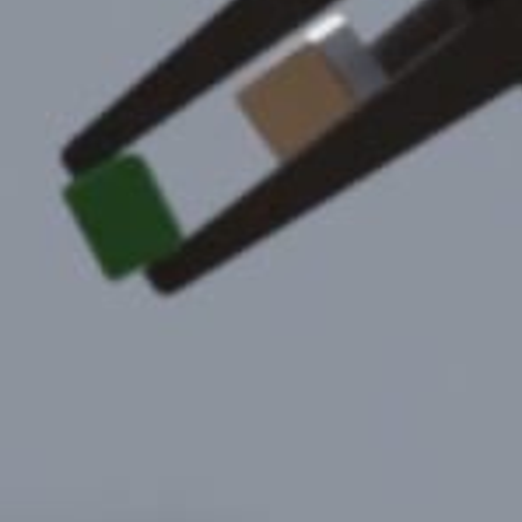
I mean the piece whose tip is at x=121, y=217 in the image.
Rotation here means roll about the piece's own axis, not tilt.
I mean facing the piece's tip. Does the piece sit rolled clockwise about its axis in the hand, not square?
yes
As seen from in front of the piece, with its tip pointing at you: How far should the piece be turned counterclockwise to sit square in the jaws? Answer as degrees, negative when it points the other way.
8
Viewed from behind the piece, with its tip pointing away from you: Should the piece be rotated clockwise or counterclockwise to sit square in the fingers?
clockwise
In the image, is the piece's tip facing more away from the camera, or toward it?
toward
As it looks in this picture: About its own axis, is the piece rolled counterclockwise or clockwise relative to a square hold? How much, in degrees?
8° clockwise
